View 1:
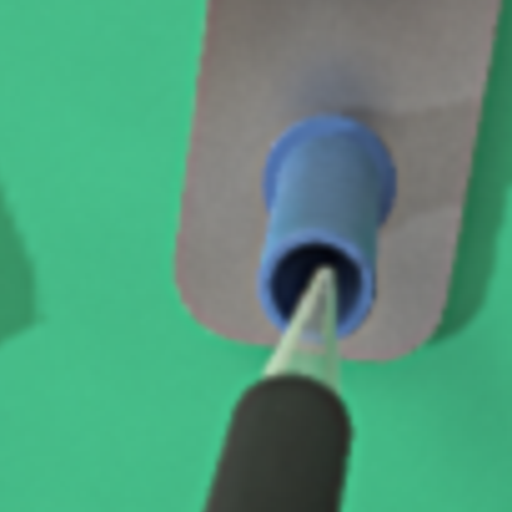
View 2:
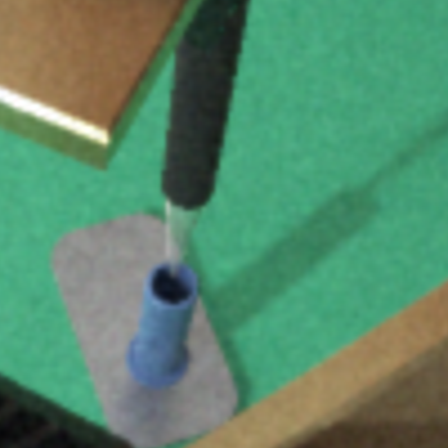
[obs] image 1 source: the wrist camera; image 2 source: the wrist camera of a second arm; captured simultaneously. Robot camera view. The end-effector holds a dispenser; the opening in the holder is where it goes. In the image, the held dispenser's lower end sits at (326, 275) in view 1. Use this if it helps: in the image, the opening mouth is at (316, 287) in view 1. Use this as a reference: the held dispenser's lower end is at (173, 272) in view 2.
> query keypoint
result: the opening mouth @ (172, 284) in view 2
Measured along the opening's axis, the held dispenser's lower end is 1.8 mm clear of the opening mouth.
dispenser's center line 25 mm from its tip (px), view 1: (306, 362)
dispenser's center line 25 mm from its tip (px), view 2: (181, 223)
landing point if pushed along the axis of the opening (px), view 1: (326, 270)
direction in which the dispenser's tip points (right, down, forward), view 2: [0.09, 0.42, 0.90]
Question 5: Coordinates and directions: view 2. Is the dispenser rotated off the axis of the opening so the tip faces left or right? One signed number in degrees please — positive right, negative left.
1
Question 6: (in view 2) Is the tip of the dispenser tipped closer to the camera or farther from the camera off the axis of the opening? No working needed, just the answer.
farther
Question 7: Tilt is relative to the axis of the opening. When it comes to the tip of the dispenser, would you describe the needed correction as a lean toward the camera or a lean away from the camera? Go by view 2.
Toward
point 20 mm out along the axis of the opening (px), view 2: (181, 242)
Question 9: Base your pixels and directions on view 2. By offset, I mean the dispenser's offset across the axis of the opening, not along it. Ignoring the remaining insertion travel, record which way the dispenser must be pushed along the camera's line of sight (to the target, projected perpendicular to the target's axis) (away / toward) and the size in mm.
Toward, 2.1 mm
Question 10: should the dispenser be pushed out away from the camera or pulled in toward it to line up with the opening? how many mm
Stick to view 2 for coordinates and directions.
pulled in toward the camera, 2.1 mm
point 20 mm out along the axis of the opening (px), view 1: (309, 350)
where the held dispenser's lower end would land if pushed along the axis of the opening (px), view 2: (172, 276)
